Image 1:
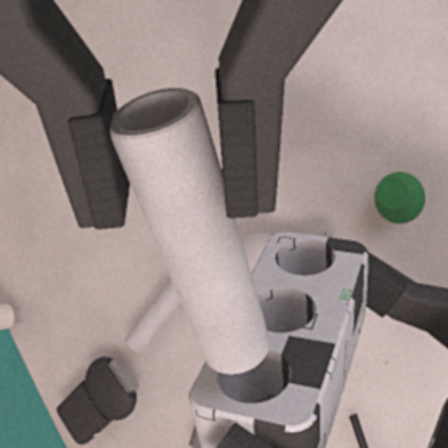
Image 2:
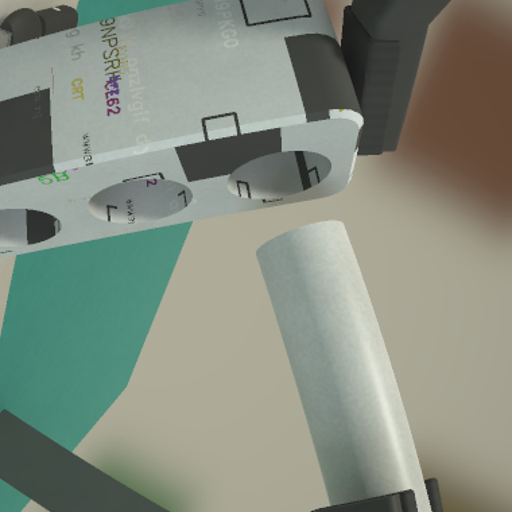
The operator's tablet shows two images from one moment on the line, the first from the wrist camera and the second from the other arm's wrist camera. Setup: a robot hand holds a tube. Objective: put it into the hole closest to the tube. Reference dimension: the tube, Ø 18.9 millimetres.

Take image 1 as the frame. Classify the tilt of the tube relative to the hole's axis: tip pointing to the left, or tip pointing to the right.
Right
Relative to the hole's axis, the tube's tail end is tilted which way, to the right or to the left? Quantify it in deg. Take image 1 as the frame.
Left, 6°
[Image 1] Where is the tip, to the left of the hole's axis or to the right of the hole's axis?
Left
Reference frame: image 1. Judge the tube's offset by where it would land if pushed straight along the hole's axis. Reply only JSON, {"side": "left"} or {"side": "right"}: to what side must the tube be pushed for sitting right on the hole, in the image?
{"side": "right"}
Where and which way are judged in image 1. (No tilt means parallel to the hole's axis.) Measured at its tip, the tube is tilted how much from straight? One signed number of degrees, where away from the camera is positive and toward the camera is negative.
+6°
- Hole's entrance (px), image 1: (254, 374)
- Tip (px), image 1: (236, 346)
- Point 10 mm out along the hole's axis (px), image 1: (250, 351)
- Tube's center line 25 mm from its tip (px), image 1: (215, 285)
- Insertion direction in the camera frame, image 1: [0.16, 0.70, 0.70]
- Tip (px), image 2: (299, 239)
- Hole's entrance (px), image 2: (279, 176)
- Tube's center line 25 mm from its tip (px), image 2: (338, 358)
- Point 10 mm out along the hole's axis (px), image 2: (288, 221)
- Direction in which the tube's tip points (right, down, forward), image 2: [-0.26, -0.93, 0.25]
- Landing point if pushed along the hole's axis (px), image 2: (287, 182)
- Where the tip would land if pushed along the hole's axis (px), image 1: (241, 376)
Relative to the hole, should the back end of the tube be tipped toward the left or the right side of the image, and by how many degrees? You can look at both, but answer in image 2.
Toward the left side, 8 degrees
